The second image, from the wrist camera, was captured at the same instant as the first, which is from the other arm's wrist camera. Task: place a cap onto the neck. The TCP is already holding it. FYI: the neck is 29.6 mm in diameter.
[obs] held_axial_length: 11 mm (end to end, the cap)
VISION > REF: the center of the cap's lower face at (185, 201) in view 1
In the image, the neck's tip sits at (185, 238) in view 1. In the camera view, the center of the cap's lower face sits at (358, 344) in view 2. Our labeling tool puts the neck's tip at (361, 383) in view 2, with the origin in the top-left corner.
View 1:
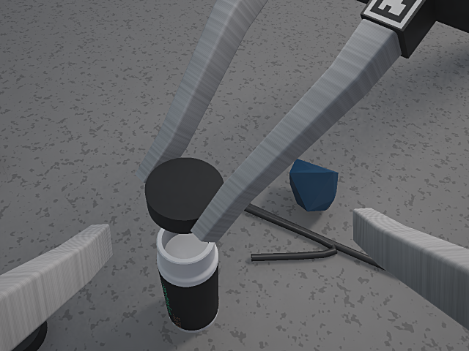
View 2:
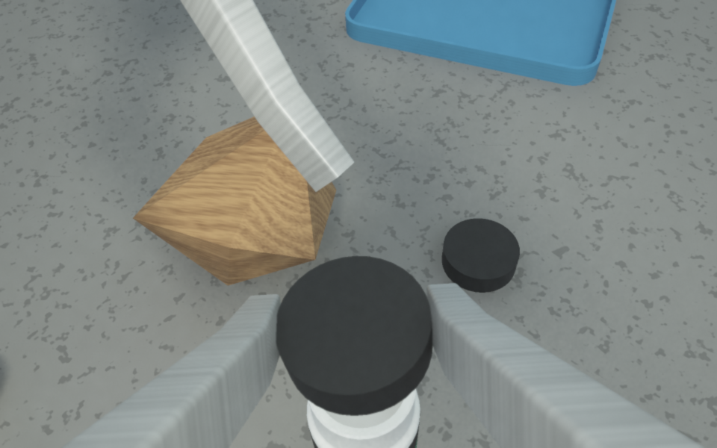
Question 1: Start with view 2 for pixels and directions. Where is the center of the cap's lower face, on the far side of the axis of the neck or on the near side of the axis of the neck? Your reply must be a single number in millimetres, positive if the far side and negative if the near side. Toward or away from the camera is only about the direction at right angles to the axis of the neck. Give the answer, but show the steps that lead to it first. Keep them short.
View 2: lower end at (358, 344), neck at (361, 383)
View 1: lower end at (185, 201), neck at (185, 238)
Let g be the gap along the axis, d the offset away from view 2's camera, and s the offset to the right in view 2
s ≈ 0.1 mm
In view 2 it looks 8.9 mm out along the axis: 0.4 g + 0.92 d = 8.9
In view 1 it looks 16.4 mm out along the axis: 0.57 g - 0.45 d + 0.69 s = 16.4
Solving: g = 27.0 mm, d = -2.1 mm
Final answer: -2.1
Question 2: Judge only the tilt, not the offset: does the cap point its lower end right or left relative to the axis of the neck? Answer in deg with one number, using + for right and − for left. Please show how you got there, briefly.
Lower end at (358, 344)
10 mm back along its center line: (352, 322)
If it were straight, that would be at (356, 323)
The difference has a component of 3.8 px left
At about 4.54 px/mm, that's 3.8 / 4.54 = 0.8 mm
Its rear end leans asin(0.8 / 10) = 5° that way, so its lower end points right
Final answer: +5
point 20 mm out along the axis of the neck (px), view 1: (182, 213)
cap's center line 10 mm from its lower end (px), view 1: (185, 188)
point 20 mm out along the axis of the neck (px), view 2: (358, 349)
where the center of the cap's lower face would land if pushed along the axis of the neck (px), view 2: (362, 391)
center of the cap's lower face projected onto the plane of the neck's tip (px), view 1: (189, 235)
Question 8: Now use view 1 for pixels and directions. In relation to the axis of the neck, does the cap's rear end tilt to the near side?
yes
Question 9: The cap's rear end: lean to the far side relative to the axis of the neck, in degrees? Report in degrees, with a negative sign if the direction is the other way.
-5
